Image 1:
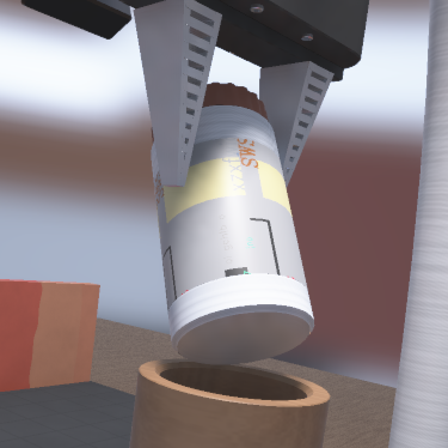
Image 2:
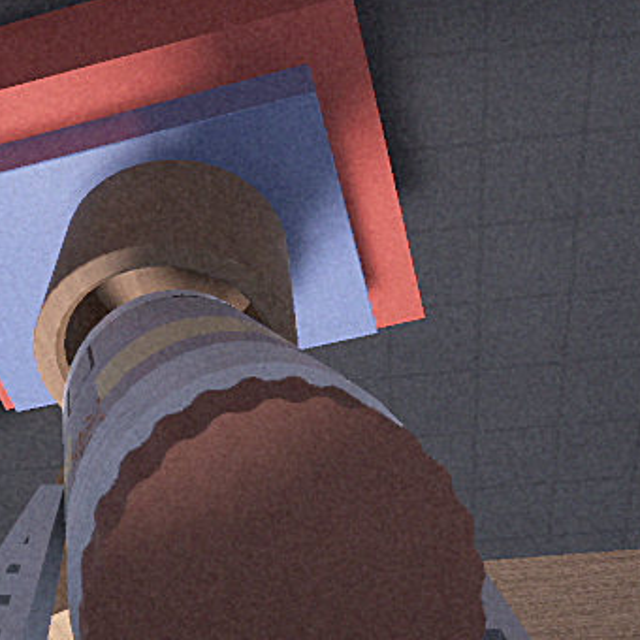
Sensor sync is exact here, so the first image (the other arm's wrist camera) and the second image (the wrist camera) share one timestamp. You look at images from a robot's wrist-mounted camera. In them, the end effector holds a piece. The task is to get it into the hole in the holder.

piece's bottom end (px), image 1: (243, 340)
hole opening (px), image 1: (233, 379)
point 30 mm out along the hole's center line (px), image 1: (243, 302)
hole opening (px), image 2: (166, 355)
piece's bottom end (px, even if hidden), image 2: (172, 397)
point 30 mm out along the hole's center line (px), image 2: (157, 444)
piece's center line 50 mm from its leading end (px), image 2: (209, 462)
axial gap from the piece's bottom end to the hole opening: 15.0 mm
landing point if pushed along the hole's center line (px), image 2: (175, 356)
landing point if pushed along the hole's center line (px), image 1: (237, 378)

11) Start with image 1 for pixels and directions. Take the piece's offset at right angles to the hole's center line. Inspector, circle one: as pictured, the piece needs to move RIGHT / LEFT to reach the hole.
Left

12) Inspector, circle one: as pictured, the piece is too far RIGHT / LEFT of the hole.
Right

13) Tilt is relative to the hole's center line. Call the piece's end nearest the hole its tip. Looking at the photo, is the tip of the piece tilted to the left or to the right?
To the right.

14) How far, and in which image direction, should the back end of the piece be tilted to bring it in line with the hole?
16° to the right

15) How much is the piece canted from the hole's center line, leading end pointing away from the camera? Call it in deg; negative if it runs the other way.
-30

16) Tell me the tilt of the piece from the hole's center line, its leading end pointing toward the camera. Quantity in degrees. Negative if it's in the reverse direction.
30
